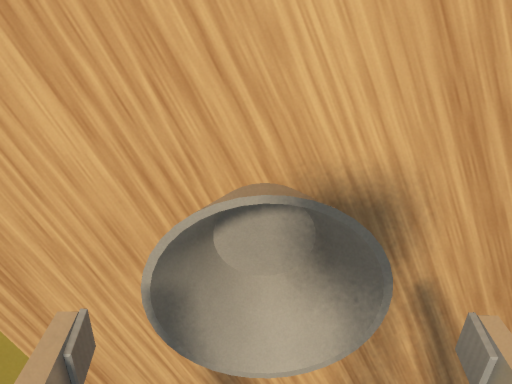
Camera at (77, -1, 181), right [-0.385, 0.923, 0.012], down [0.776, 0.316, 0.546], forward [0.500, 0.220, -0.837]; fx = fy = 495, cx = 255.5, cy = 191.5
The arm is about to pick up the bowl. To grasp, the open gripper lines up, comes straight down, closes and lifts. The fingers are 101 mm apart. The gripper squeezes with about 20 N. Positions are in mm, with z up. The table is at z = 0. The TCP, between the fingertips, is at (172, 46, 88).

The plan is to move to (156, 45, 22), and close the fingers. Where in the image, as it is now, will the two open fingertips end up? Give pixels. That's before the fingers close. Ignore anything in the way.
(144, 159) and (418, 164)

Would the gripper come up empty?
Yes.

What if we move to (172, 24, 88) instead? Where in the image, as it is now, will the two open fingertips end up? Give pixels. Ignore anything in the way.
(8, 305) and (391, 309)
